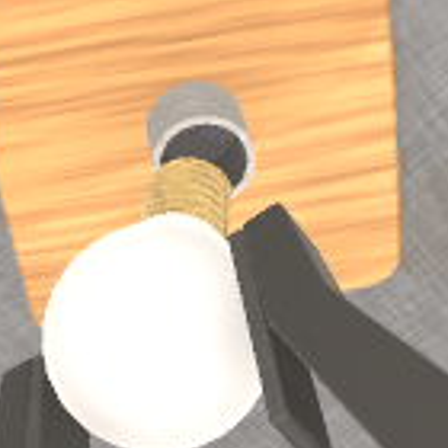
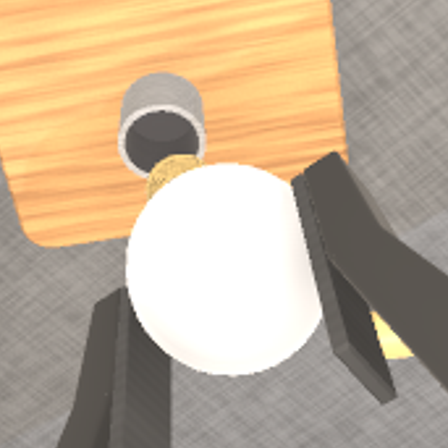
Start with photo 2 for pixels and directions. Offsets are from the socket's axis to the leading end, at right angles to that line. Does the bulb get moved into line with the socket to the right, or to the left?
left
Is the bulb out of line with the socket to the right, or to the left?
right
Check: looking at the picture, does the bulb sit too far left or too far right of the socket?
Too far right
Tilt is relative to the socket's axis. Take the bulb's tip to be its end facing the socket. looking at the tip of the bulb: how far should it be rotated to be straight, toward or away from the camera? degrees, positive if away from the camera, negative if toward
-10°
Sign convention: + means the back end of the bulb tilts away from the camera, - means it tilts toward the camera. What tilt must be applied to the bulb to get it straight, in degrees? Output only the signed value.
+10
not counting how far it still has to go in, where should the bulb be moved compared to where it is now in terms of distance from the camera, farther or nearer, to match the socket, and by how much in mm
nearer, 2.0 mm
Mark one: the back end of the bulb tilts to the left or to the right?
right
